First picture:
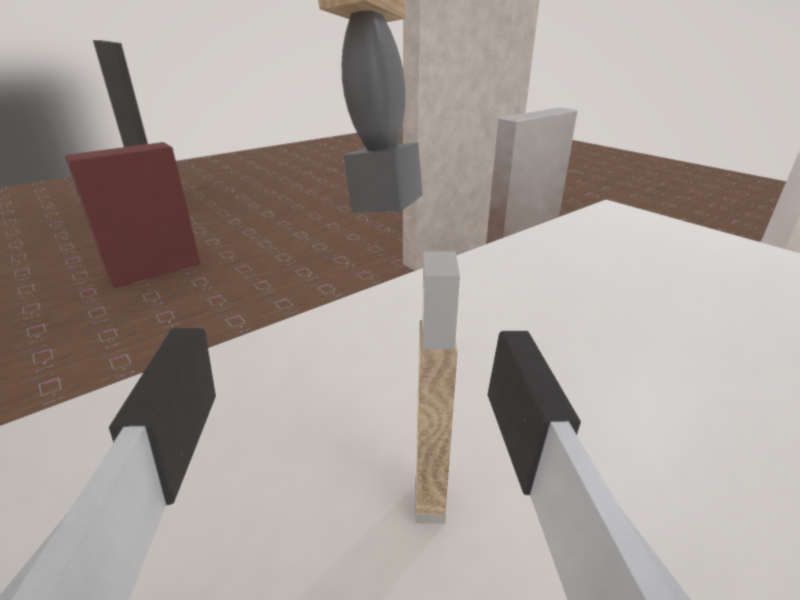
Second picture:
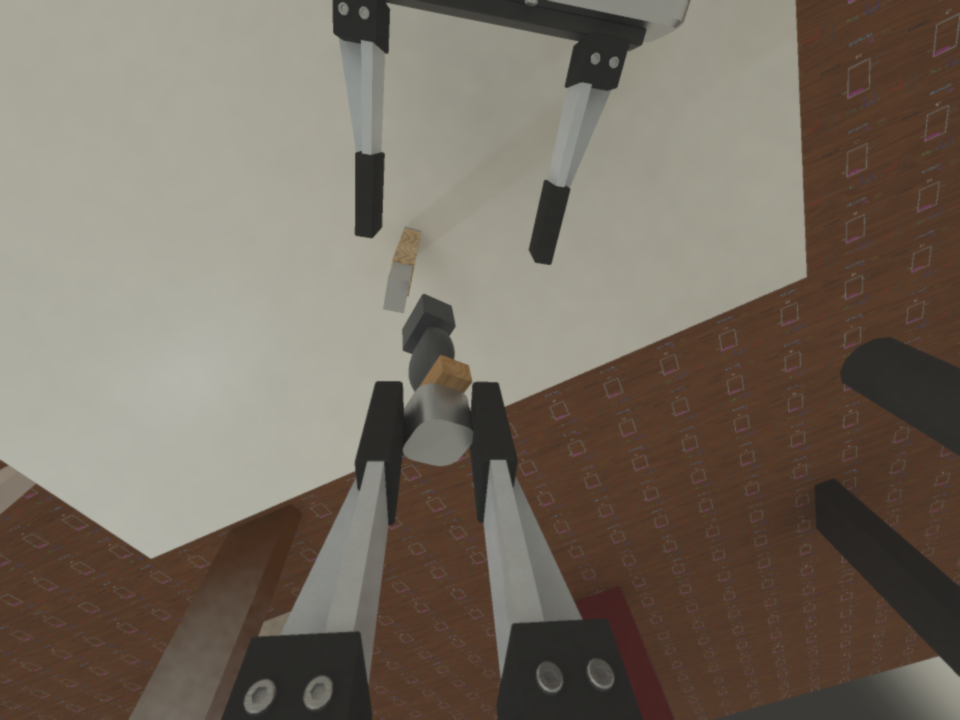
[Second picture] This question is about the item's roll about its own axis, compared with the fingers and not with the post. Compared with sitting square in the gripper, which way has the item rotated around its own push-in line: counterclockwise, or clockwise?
It has rotated clockwise, by 27.2 degrees.
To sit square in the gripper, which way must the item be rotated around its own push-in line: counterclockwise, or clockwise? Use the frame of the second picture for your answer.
It must be rotated counterclockwise, by 27.2 degrees.
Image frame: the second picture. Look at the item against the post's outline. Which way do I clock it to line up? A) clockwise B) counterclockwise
B
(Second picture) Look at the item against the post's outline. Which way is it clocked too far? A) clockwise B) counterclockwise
A
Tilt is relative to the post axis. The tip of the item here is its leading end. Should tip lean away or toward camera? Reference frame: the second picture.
away
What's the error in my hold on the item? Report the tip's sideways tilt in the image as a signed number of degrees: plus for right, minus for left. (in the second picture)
-6.0°
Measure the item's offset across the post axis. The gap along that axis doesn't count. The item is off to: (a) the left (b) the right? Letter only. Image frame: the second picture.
b
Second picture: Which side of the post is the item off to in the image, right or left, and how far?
Right, 16.9 mm
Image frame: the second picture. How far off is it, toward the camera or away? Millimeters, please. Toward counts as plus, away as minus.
-0.9 mm
